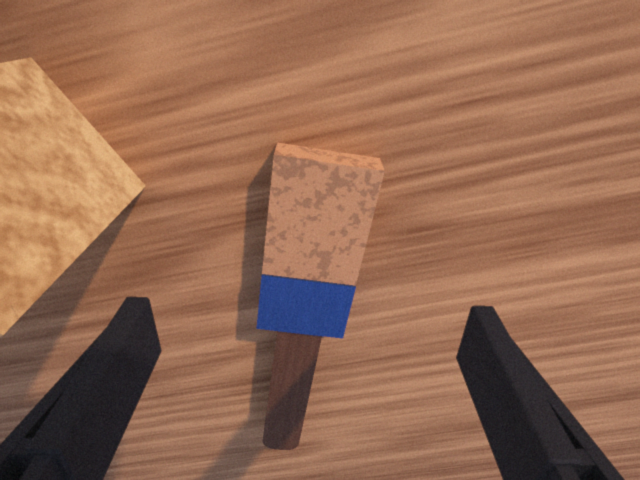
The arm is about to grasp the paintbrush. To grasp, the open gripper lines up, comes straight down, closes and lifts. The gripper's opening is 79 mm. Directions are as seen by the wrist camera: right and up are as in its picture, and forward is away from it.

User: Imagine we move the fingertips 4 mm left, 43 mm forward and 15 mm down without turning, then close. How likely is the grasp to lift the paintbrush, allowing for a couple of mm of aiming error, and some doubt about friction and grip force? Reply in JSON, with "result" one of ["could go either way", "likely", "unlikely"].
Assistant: {"result": "unlikely"}

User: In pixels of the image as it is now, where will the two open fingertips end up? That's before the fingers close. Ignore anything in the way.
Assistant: (193, 341) and (409, 347)
